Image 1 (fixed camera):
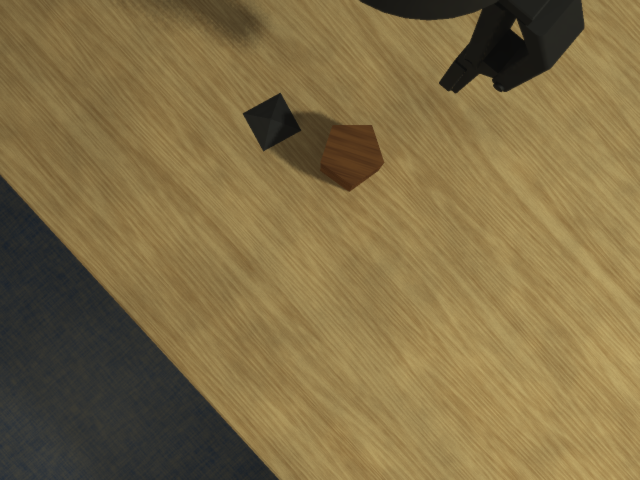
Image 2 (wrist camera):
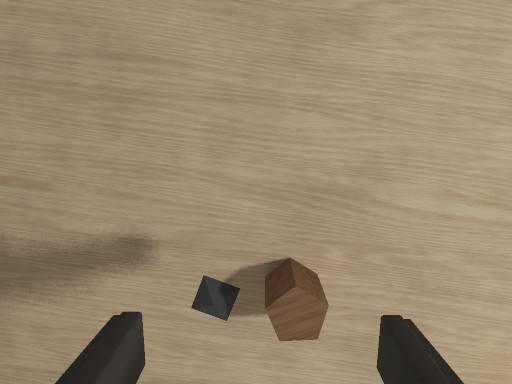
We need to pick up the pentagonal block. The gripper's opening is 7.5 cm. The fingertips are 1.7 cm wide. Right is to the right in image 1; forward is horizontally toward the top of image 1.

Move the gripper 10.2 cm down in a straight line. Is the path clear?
Yes
